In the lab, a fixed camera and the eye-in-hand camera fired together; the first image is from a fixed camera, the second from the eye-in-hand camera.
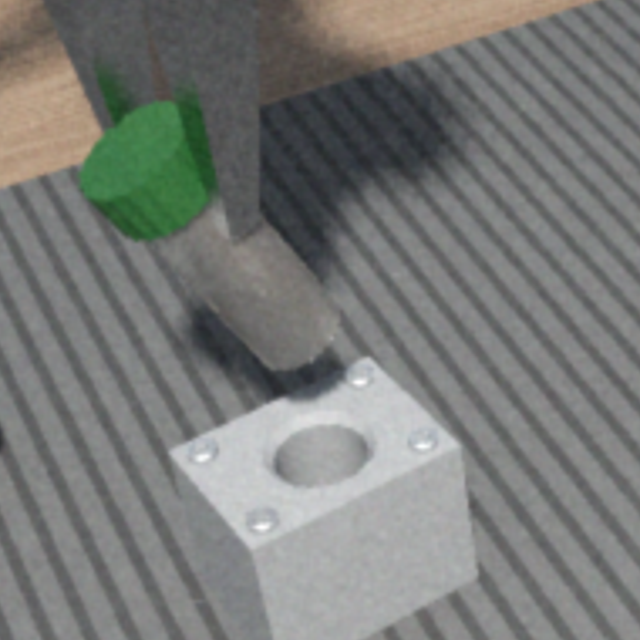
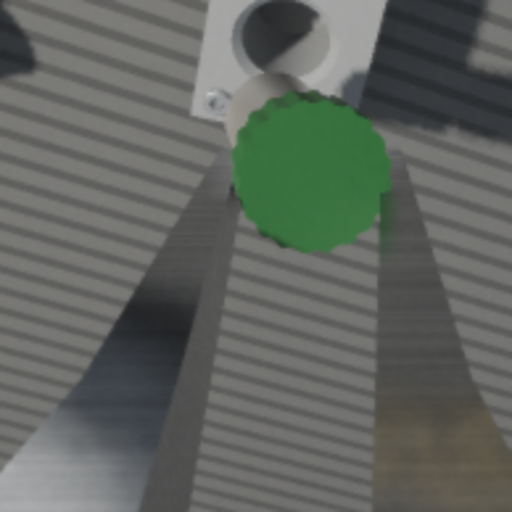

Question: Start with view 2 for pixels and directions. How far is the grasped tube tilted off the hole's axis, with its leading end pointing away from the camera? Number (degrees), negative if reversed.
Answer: 24
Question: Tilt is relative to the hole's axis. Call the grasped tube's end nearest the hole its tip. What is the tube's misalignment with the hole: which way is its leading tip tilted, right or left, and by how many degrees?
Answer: Left, 8 degrees
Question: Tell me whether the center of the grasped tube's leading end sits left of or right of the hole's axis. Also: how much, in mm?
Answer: right, 0.4 mm
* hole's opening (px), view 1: [319, 448]
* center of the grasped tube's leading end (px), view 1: [303, 335]
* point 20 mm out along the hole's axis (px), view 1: [304, 375]
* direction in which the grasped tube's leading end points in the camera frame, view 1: [0.45, 0.57, 0.69]
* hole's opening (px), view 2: [285, 43]
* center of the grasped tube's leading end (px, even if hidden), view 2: [273, 118]
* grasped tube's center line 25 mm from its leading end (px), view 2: [289, 141]
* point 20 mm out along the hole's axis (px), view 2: [276, 88]
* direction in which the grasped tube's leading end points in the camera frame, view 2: [-0.22, -0.19, 0.96]
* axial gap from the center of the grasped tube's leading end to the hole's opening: 29.3 mm
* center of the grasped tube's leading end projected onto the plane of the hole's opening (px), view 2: [285, 50]
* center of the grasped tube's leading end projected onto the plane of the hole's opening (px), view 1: [325, 443]
